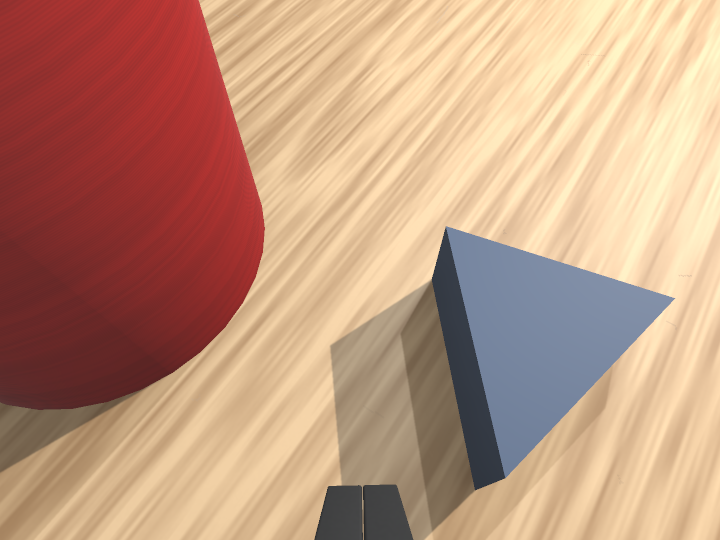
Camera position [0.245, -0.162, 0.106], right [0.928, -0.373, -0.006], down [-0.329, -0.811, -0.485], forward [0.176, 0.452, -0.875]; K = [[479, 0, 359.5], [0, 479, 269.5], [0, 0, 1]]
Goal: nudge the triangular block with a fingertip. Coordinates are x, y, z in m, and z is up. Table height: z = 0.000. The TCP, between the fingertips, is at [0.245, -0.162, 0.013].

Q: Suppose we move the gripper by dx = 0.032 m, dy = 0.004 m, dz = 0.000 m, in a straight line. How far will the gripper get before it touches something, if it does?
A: About 0.016 m
